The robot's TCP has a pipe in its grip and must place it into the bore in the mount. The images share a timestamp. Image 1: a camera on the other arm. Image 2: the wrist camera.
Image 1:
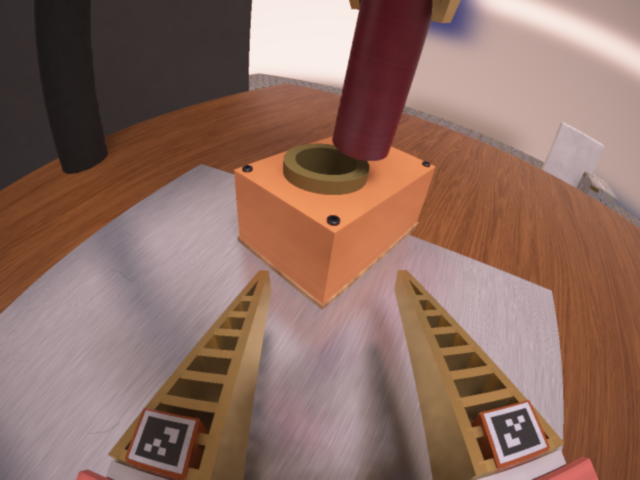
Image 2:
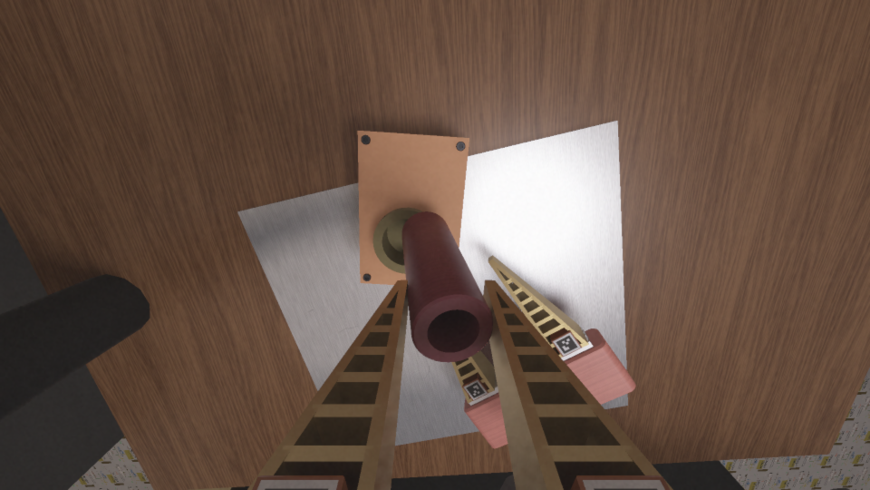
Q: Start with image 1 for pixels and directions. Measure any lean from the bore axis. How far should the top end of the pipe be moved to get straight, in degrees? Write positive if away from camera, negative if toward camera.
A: +8°
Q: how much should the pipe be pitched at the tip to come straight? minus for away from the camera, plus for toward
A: +8°
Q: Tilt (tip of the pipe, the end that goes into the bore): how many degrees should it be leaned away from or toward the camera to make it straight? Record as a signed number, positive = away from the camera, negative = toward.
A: -8°
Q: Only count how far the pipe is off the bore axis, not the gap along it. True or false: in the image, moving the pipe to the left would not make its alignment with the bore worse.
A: True
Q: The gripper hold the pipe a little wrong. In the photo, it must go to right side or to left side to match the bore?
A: Left side
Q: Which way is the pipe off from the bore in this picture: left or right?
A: right
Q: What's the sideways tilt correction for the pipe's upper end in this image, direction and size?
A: Left, 4°
